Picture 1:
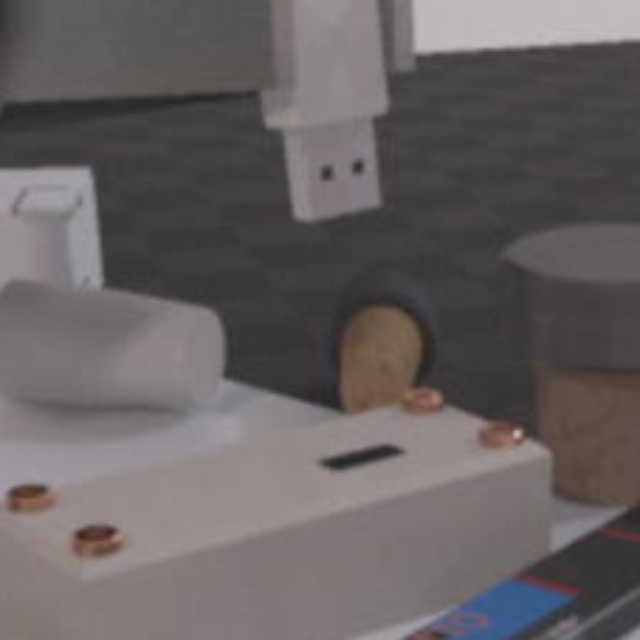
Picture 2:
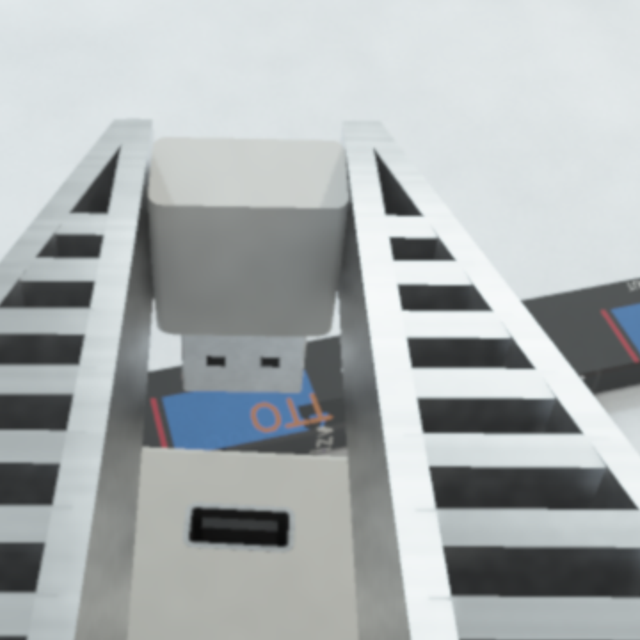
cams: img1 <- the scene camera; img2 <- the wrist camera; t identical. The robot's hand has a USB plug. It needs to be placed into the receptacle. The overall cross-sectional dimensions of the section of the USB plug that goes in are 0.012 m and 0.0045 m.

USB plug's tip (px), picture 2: [242, 374]
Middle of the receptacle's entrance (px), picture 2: [239, 527]
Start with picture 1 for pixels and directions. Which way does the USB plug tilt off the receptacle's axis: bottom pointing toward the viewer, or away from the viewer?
Toward
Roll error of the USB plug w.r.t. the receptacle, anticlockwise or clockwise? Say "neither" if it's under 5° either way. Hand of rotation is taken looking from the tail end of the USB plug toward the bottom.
neither
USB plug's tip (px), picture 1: [338, 212]
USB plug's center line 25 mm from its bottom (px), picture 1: [315, 17]
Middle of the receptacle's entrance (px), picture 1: [362, 457]
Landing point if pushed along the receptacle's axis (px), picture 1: [347, 452]
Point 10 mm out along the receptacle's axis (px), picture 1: [360, 390]
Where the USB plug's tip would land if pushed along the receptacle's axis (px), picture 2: [241, 550]
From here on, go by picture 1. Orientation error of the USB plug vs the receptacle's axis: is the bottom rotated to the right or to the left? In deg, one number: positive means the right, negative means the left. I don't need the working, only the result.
4
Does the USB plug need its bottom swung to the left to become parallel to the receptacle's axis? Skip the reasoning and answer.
Yes
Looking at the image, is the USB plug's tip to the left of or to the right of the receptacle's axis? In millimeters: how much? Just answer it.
Left, 2.2 mm
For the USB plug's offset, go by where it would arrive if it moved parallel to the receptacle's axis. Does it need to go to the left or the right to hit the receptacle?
right
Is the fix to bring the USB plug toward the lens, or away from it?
Toward the lens, 2.5 mm.
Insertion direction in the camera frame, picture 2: [-0.01, 0.72, 0.69]
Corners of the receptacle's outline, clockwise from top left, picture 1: [316, 461], [387, 443], [408, 453], [336, 471]
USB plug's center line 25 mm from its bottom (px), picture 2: [247, 212]
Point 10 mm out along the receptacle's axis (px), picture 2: [239, 482]
